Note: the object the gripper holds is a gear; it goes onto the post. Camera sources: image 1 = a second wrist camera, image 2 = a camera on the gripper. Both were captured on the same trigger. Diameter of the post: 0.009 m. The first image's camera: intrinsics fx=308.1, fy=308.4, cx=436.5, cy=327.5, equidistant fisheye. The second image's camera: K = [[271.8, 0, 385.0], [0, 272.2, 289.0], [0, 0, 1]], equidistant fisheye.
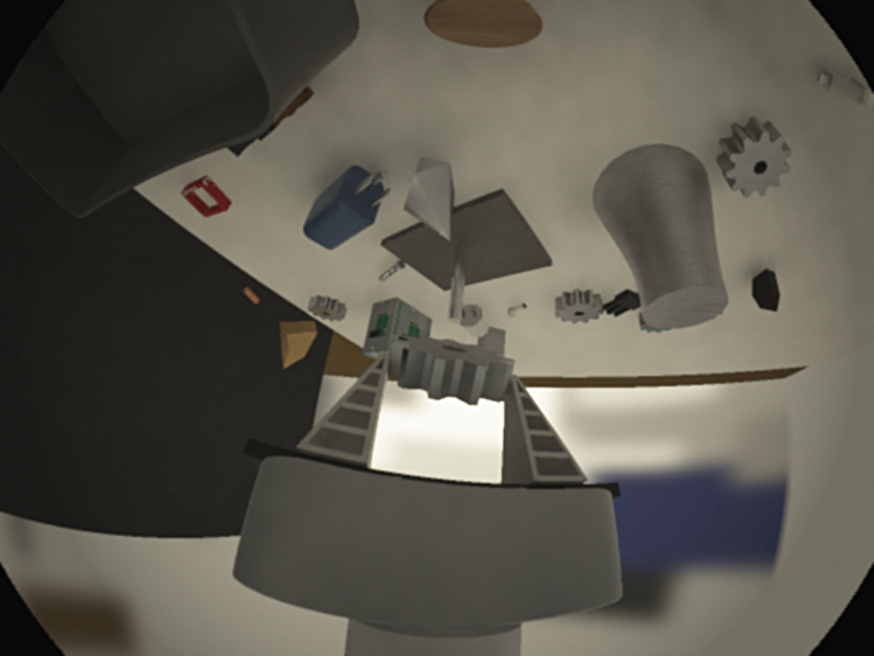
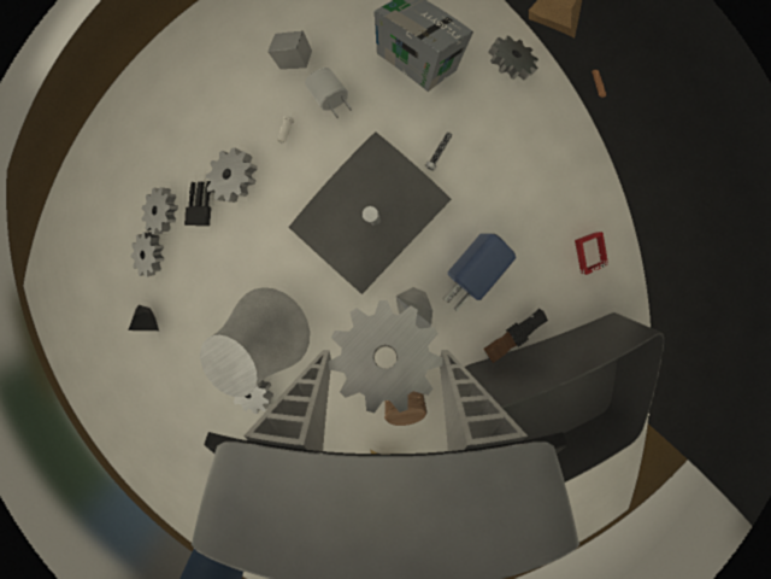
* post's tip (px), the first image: (453, 320)
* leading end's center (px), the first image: (454, 348)
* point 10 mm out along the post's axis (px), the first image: (451, 335)
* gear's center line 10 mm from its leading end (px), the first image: (450, 372)
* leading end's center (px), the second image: (385, 357)
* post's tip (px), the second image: (370, 214)
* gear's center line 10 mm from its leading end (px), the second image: (385, 357)
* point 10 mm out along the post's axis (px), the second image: (368, 212)
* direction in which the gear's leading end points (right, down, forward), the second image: [0.02, 0.28, 0.96]
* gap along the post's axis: 41.2 mm
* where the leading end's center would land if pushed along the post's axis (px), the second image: (386, 328)
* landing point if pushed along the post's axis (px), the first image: (464, 262)
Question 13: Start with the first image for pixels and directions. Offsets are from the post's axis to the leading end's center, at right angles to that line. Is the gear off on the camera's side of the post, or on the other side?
the camera's side
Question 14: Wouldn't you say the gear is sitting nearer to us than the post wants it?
Yes
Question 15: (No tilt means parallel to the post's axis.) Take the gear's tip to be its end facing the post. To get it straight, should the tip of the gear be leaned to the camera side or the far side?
Lean it 27° to the far side.
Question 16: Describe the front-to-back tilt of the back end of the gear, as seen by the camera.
Leaning away from the camera
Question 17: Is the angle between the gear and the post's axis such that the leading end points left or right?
right
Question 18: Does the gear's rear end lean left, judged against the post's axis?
yes
